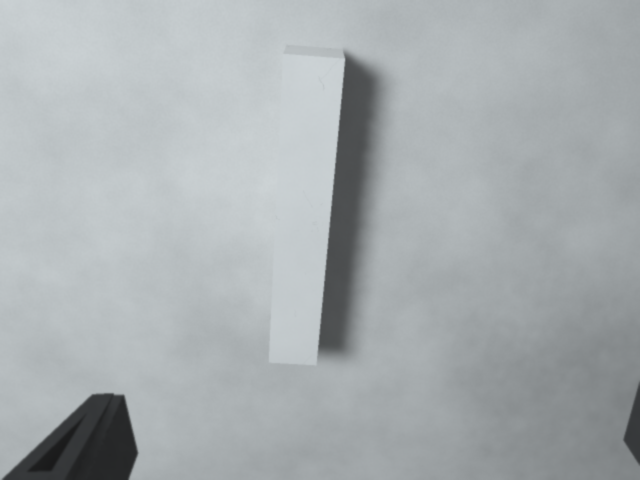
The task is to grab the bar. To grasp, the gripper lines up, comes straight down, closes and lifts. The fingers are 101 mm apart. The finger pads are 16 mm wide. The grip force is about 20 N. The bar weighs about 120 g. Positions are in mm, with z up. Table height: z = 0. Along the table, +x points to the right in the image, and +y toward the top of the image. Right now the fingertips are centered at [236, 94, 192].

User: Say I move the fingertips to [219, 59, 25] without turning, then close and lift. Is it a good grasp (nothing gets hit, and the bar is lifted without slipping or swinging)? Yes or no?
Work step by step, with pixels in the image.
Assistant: Open fingertips: [206, 229] and [409, 223]
Their height above the table: 25 mm
Way in: clear.
The fingers overlap it by 5 mm from their tips.
Width at the pads: 27 mm
Once gripped, the pads press on it about 5° from head-on.
Weight: about 120 g
Center of mass: [302, 217], 1 mm horizontally from the middle of where it's gripped
The pads can hold that.
Answer: Yes
